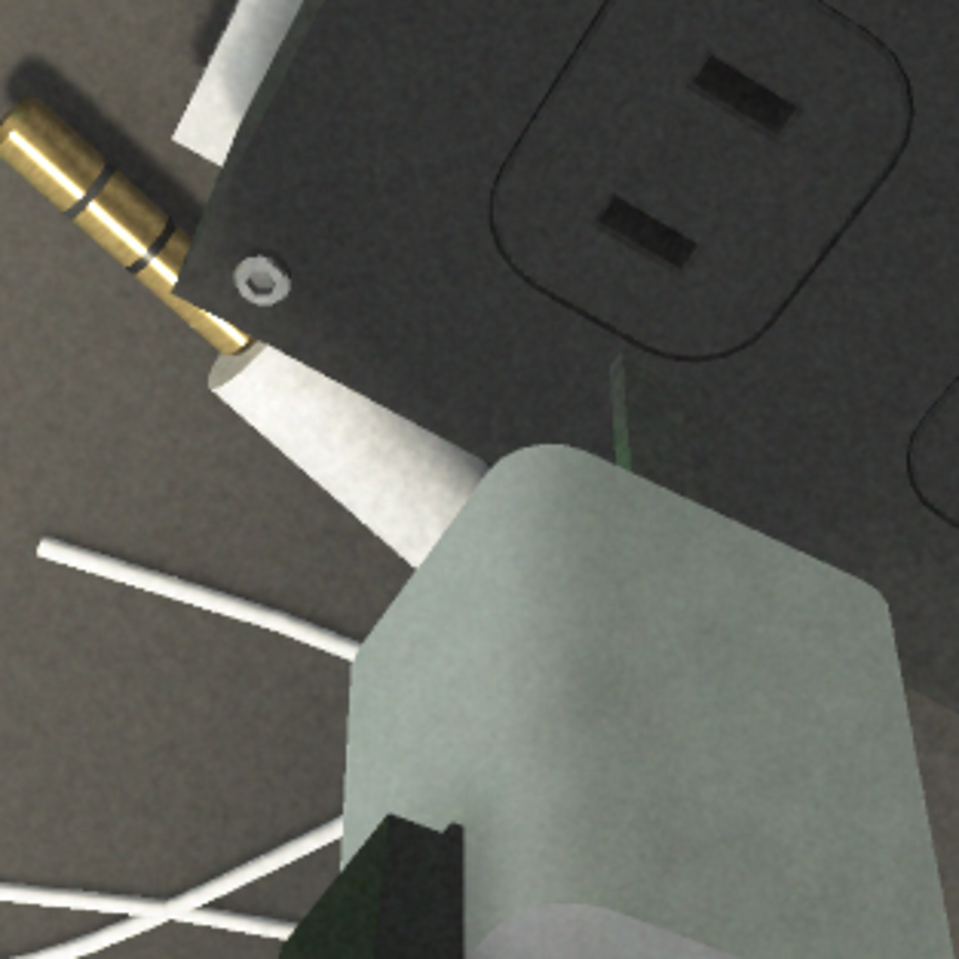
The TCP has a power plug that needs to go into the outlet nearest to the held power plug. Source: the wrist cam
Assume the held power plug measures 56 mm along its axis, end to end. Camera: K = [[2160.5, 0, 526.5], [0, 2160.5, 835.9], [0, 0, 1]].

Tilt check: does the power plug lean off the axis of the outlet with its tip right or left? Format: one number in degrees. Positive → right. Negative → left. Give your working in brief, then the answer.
Tip at [604, 441]
30 mm back along its center line: [624, 759]
If it were straight, that would be at [568, 732]
The difference has a component of 58.5 px right
At about 17.02 px/mm, that's 58.5 / 17.02 = 3.4 mm
Its tail end leans asin(3.4 / 30) = 7° that way, so its tip points left
Answer: -7
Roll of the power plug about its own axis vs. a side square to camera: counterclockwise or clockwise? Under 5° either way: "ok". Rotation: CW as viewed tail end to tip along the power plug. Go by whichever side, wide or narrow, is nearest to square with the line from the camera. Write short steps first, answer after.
Across its tip, its midline runs from [564, 422] to [642, 459]
Square to the camera, that would run from [558, 444] to [650, 437]
So it's rolled about 35° clockwise
Answer: clockwise
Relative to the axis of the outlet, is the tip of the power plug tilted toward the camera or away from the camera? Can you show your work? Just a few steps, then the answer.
If it were straight, the power plug would be seen about 34° from end-on
It's seen about 38° from end-on
Its tail end leans 38 - 34 = 4° away from the camera, so its tip points toward the camera
Answer: toward
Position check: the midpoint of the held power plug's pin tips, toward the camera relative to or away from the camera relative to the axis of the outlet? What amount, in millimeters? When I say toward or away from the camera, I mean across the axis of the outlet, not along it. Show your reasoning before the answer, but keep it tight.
Tip at [604, 441], outlet at [695, 168]
Gap along the axis ≈ 21.4 mm
Pushed straight in, it lands at [623, 279]
Its miss has a component of 117.2 px away from the camera
Scale that way ≈ 12.37 px/mm
Offset = 117.2 / 12.37 = 9.5 mm
Answer: away, 9.5 mm
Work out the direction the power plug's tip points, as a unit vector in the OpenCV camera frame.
[-0.02, -0.75, 0.66]
